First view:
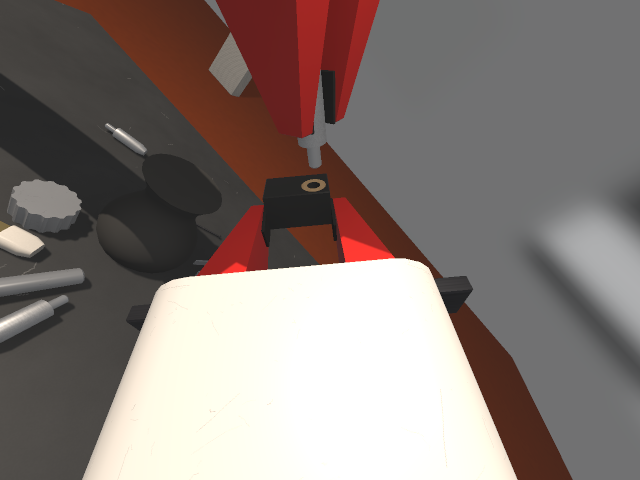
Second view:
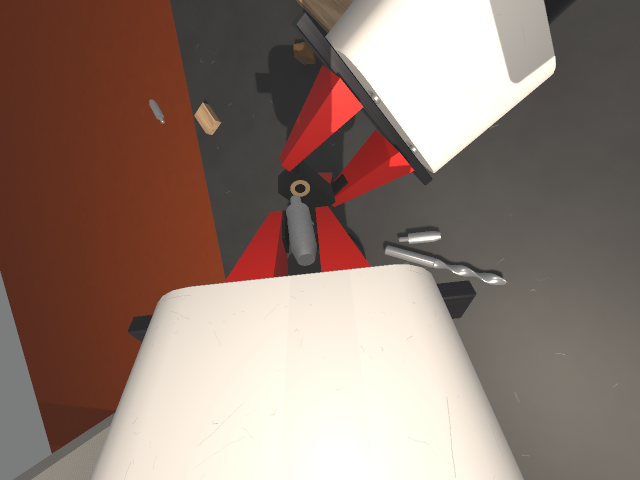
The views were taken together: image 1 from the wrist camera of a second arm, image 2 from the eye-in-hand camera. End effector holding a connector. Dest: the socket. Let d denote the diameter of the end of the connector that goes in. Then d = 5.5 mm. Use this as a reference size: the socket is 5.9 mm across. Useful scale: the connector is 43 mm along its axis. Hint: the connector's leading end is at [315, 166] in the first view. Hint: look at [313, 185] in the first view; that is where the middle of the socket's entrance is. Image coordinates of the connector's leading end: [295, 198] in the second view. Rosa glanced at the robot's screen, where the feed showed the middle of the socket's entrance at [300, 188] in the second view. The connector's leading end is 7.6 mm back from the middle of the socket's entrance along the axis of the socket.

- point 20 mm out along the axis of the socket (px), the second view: [302, 212]
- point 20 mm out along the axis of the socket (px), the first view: [309, 140]
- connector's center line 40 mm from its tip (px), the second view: [305, 254]

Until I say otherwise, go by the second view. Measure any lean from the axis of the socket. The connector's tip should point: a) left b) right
b

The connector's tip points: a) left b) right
a
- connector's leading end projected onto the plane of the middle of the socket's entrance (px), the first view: [316, 181]

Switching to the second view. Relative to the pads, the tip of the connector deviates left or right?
left
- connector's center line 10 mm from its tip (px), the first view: [312, 144]

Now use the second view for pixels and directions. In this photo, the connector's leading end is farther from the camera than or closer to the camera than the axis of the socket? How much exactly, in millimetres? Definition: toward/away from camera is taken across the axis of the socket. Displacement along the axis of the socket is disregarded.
farther, 0.7 mm

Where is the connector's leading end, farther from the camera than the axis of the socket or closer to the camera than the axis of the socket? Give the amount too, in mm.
farther, 0.7 mm
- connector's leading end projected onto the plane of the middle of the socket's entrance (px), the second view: [294, 190]

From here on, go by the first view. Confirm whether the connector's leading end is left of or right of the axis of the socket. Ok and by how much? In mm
right, 1.6 mm

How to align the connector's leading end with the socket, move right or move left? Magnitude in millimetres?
left, 1.6 mm
